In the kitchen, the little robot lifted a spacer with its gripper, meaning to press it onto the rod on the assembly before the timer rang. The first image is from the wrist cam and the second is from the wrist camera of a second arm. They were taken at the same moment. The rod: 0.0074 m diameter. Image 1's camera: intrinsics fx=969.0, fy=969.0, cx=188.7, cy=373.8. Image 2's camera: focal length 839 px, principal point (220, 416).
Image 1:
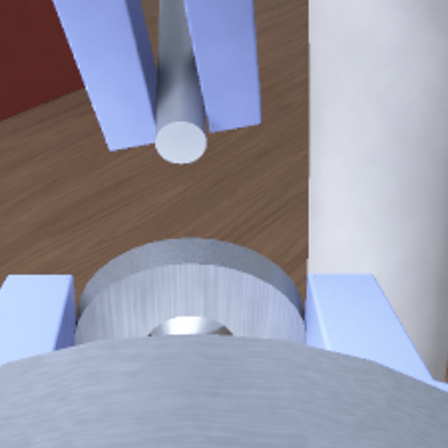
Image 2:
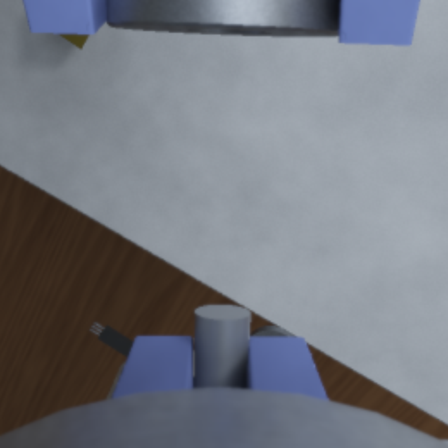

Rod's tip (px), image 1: (180, 143)
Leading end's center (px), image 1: (190, 320)
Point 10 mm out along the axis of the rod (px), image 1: (180, 187)
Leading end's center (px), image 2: (225, 31)
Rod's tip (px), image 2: (222, 312)
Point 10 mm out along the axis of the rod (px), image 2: (225, 235)
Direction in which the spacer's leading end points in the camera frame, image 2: [-0.04, 0.92, 0.39]
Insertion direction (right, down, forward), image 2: [-0.03, 0.92, 0.39]
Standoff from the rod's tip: 34 mm
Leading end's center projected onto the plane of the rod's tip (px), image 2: (216, 308)
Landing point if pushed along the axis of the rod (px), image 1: (189, 150)
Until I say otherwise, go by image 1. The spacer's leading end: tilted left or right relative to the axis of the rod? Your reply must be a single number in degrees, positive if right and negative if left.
0
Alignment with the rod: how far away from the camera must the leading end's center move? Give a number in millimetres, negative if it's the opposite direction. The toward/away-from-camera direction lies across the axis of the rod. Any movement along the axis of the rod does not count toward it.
-1
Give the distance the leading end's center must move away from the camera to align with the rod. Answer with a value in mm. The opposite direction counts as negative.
-1
